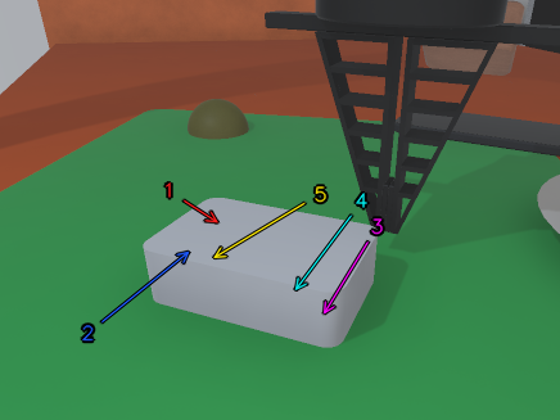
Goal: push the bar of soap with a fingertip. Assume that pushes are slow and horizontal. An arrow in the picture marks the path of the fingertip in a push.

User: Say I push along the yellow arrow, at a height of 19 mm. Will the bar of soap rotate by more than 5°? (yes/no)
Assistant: yes
